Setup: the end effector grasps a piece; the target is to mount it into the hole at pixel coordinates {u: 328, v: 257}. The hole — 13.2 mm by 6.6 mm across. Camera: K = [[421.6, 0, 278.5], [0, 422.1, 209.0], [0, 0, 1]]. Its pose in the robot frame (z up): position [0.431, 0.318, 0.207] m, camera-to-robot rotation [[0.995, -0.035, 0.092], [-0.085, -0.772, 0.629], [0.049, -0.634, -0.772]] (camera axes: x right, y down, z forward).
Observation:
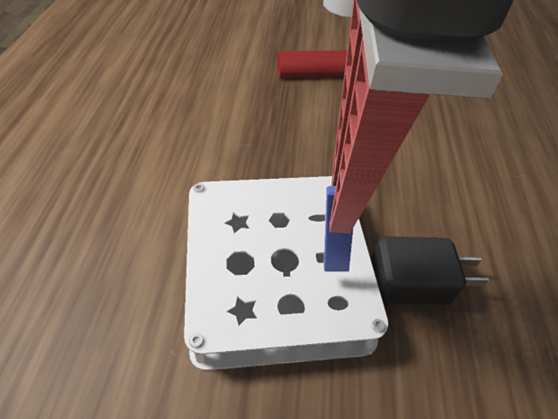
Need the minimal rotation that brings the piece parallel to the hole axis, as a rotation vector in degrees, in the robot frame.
[10, 5, 0]
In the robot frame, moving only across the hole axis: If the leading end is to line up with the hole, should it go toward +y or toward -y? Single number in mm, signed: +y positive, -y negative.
14
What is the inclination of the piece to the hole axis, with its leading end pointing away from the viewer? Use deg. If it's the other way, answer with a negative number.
-7
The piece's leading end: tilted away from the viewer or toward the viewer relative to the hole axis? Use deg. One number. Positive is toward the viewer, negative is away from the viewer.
7
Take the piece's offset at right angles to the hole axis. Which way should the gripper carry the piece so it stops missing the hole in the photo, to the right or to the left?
It should carry it to the left.
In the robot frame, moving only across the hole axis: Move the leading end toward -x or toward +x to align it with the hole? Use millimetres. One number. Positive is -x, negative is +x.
0
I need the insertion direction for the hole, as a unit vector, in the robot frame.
[0.00, 0.00, -1.00]
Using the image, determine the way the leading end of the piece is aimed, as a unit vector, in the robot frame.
[0.08, -0.17, -0.98]
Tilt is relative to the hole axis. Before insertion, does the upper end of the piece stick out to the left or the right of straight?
left
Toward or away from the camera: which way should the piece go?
Away from the camera
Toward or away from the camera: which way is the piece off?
Toward the camera
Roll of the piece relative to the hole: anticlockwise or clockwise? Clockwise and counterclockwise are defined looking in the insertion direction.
clockwise
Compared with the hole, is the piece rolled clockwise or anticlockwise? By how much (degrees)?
clockwise, 9°
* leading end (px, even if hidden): [336, 268]
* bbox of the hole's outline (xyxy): [314, 251, 342, 263]
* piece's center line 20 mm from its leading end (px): [338, 239]
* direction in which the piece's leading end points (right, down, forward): [0.05, 0.75, 0.66]
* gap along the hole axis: 11 mm
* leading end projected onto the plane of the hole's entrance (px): [332, 280]
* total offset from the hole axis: 14 mm
